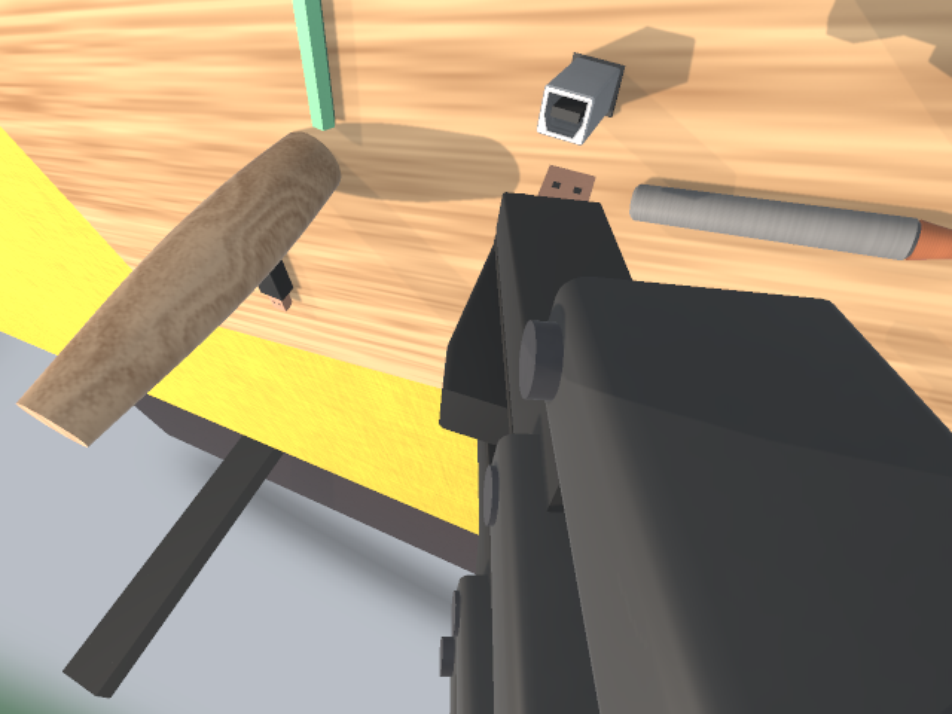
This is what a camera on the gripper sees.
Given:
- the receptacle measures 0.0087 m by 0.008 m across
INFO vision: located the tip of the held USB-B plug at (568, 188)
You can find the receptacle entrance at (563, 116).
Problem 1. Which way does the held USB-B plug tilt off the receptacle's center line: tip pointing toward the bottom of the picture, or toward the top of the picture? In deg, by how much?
7° up
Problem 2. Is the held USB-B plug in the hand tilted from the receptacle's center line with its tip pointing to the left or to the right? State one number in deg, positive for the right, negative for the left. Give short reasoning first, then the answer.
Tip at (568, 188)
50 mm back along its center line: (489, 416)
If it were straight, that would be at (438, 368)
The difference has a component of 49.6 px to the right
At about 8.26 px/mm, that's 49.6 / 8.26 = 6.0 mm
Its tail end leans asin(6.0 / 50) = 7° that way, so its tip points to the left
=> -7
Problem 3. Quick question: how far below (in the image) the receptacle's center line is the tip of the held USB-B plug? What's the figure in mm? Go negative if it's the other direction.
1.2
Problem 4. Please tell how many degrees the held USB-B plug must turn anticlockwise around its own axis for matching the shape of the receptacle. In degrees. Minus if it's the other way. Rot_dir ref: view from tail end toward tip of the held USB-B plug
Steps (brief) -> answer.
Across its tip, its midline runs from (546, 182) to (590, 194)
Matched to the receptacle, that would run from (546, 182) to (590, 193)
So it's rolled about 1° clockwise
=> 1
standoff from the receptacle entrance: 30.7 mm
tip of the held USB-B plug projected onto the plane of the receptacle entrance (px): (610, 128)
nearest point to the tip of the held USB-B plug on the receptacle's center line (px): (512, 171)
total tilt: 10°
